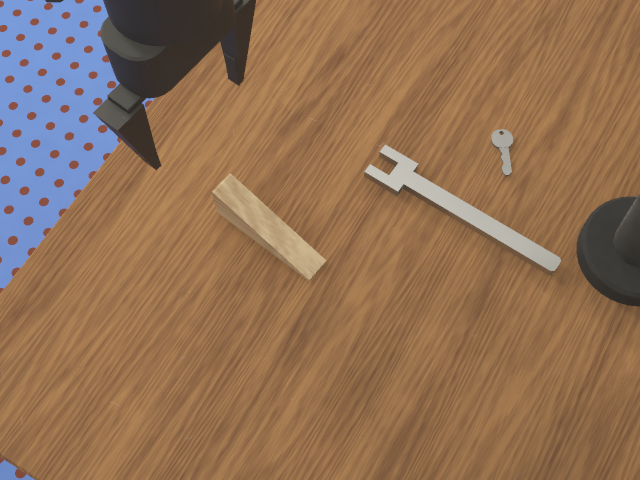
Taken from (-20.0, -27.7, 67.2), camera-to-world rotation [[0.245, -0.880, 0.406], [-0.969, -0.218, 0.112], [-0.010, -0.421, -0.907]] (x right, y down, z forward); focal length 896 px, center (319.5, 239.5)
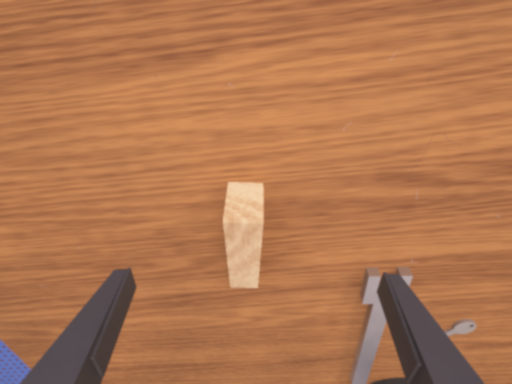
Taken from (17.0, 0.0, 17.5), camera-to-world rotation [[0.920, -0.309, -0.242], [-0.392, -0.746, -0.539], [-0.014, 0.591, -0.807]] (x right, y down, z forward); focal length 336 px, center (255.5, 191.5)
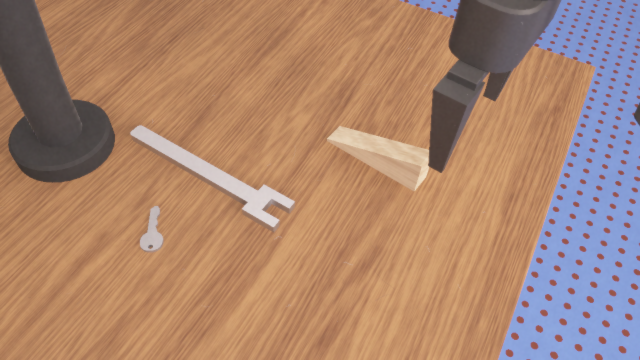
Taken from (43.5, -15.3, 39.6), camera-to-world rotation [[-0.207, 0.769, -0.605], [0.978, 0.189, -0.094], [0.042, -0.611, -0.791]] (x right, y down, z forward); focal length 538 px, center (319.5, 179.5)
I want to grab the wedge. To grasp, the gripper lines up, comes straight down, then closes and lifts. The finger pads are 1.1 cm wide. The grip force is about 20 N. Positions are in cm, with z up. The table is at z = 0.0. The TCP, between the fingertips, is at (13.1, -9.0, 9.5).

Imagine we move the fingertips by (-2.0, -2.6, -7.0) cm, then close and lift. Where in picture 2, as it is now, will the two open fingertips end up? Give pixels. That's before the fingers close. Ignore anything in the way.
(167, 217) and (319, 219)

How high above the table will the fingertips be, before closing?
2.5 cm

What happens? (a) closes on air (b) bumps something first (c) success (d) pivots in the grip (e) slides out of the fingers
c

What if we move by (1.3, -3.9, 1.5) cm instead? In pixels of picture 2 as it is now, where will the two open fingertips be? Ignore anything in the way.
(209, 363) and (444, 367)

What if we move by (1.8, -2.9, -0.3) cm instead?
(216, 303) and (437, 307)

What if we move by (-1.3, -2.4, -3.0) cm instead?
(159, 264) and (345, 268)

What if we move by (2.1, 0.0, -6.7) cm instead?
(209, 161) and (384, 164)
